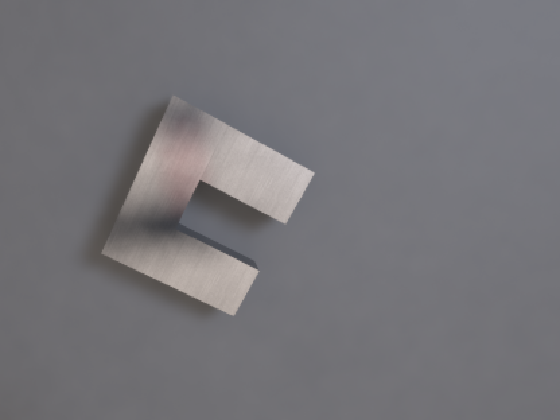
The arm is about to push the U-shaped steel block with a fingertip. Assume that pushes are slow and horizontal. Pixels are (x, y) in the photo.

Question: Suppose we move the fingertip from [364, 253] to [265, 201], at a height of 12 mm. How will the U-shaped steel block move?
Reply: It slides, and turns counterclockwise by about 10° (seen from above).

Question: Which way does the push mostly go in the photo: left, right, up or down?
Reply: left
